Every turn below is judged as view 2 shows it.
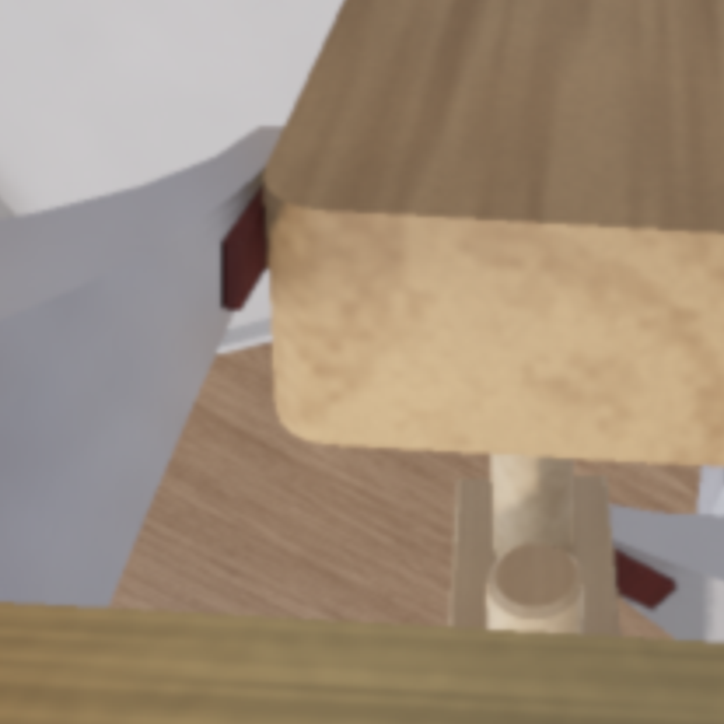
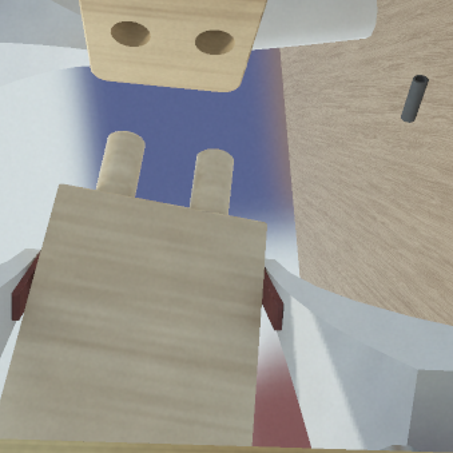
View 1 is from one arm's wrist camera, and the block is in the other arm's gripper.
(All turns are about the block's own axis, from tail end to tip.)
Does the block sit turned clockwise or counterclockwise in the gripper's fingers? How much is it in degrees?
Clockwise, 5°
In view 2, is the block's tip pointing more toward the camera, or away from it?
Away
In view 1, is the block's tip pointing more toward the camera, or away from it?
Toward
